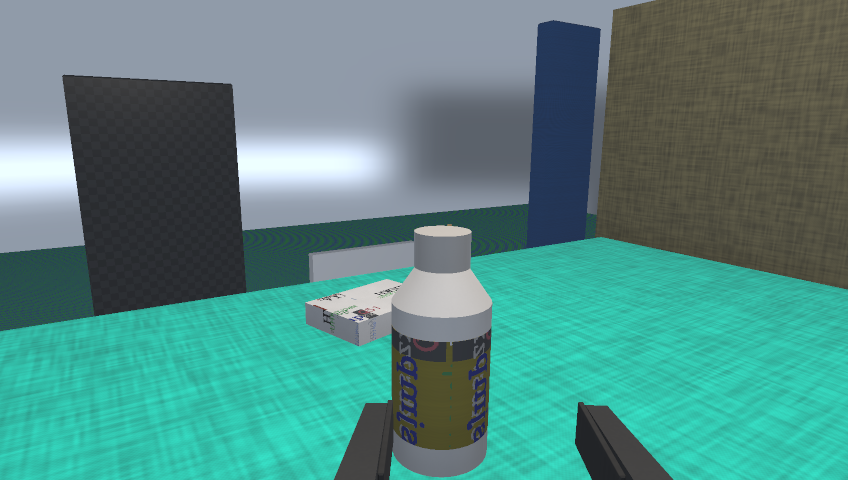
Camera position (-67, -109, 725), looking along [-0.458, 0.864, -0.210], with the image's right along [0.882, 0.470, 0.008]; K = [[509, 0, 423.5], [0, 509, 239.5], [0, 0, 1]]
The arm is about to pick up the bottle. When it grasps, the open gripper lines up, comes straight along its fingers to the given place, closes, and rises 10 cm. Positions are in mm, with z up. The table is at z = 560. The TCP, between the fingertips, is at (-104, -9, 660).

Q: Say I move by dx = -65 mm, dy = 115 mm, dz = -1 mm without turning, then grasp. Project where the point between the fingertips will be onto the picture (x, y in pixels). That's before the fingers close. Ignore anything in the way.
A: (446, 271)

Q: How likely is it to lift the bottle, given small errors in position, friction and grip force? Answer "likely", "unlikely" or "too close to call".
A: too close to call
